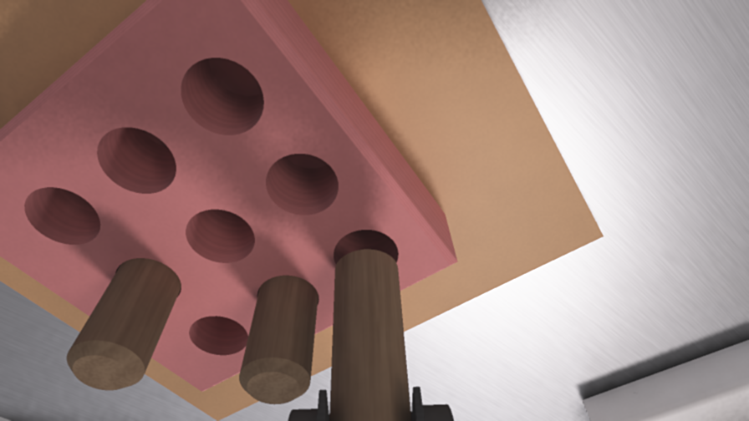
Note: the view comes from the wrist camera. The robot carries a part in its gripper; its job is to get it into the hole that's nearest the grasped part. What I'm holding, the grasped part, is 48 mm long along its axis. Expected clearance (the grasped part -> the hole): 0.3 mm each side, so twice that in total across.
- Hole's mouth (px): [366, 255]
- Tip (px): [366, 264]
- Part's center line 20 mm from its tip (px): [368, 336]
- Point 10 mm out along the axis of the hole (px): [366, 284]
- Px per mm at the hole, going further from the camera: 3.2
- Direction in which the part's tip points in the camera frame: [-0.03, -0.67, 0.74]
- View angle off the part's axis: 48°
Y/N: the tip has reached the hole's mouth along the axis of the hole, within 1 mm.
Yes
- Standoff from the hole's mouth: 0.8 mm
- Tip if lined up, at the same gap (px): [366, 257]
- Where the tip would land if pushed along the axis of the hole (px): [366, 262]
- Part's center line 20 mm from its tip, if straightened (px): [368, 328]
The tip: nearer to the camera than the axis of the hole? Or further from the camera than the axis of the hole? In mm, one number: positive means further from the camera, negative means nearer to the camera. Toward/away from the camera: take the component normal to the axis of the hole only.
+2.2
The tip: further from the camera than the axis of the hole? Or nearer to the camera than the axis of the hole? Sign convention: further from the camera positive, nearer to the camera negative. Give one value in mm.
+2.2
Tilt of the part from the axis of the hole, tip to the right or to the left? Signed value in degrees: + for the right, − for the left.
0
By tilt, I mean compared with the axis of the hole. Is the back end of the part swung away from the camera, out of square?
Yes
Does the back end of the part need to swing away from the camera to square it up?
No
